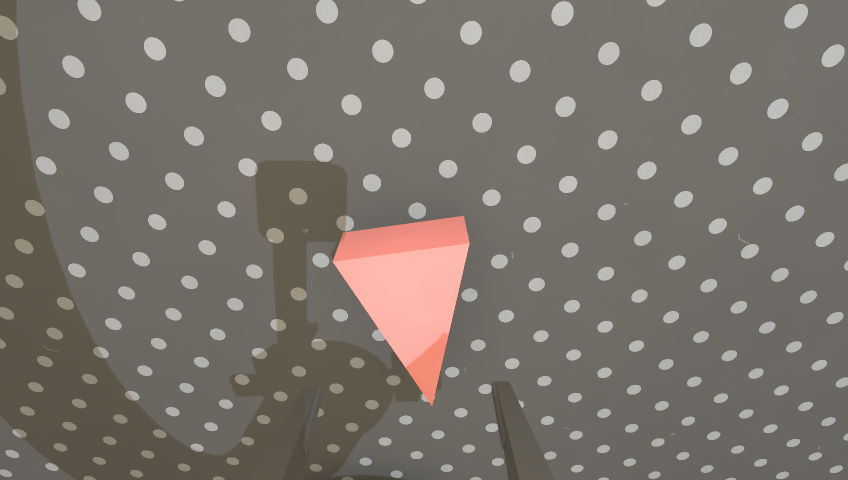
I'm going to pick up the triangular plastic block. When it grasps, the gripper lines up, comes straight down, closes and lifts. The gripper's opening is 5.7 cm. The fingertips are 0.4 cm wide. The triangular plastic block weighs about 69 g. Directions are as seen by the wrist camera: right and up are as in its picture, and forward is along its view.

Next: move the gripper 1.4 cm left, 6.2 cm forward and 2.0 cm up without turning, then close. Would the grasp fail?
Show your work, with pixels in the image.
Open fingertips: (324, 303) and (442, 299)
Their height above the table: 1.8 cm
Way in: a finger hits the triangular plastic block at (444, 308).
Answer: Yes

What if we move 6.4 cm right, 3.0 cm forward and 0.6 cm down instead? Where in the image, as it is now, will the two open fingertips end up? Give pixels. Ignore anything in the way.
(497, 378) and (638, 374)

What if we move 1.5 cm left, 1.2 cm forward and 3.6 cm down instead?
(287, 478) and (444, 474)

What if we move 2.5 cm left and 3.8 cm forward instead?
(283, 359) and (417, 354)

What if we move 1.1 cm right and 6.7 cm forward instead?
(376, 343) and (492, 339)

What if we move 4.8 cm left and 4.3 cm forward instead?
(234, 356) and (364, 352)

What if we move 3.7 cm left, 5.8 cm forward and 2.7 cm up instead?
(273, 290) and (393, 286)

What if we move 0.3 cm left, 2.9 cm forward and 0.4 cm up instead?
(330, 354) and (471, 349)
